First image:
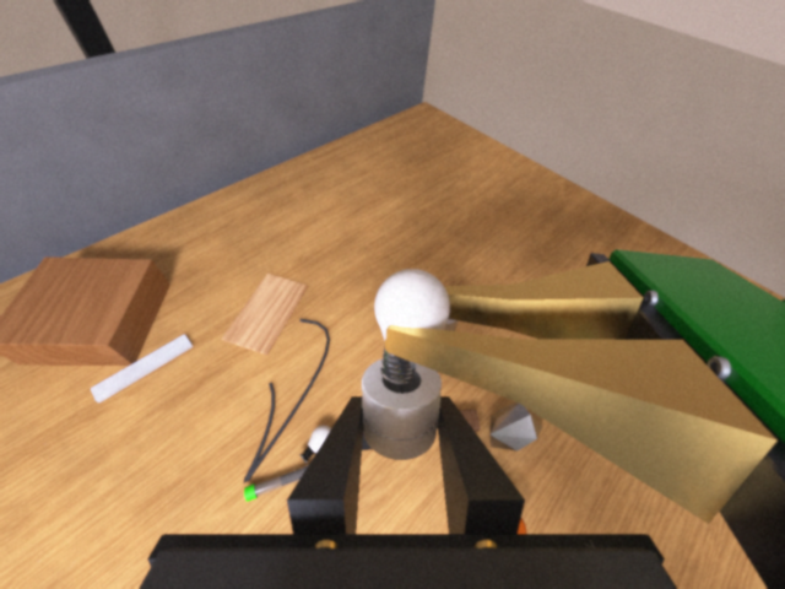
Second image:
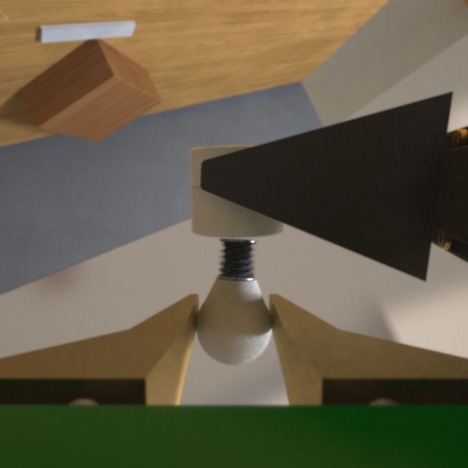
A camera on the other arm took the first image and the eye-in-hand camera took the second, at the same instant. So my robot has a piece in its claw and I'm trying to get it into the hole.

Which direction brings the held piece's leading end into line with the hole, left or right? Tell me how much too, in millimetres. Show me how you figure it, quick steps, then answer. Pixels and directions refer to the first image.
Leading end at (396, 372), hole at (401, 379)
Gap along the axis ≈ 2.6 mm
Pushed straight in, it lands at (396, 378)
Its miss has a component of 5.0 px left
Scale that way ≈ 2.92 px/mm
Offset = 5.0 / 2.92 = 1.7 mm
Answer: 1.7 mm right
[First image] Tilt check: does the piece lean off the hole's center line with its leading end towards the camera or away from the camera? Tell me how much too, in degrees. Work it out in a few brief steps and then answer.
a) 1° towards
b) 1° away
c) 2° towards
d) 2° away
Leading end at (396, 372)
30 mm back along its center line: (414, 294)
If it were straight, that would be at (398, 294)
The difference has a component of 1.5 px away from the camera
At about 1.55 px/mm, that's 1.5 / 1.55 = 1.0 mm
Its back end leans asin(1.0 / 30) = 2° that way, so its leading end points towards the camera
Answer: c
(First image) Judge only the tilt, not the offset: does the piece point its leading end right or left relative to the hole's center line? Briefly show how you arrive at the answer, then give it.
Leading end at (396, 372)
30 mm back along its center line: (414, 294)
If it were straight, that would be at (398, 294)
The difference has a component of 15.8 px right
At about 3.33 px/mm, that's 15.8 / 3.33 = 4.7 mm
Its back end leans asin(4.7 / 30) = 9° that way, so its leading end points left
Answer: Left
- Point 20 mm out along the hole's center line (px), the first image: (403, 330)
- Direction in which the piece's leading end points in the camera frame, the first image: [-0.17, 0.88, 0.44]
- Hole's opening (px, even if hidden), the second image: (238, 231)
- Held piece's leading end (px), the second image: (238, 239)
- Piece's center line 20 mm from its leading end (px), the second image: (234, 305)
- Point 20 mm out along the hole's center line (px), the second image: (238, 296)
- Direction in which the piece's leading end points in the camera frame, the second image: [0.05, -1.00, 0.02]
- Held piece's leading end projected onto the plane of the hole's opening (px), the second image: (238, 230)
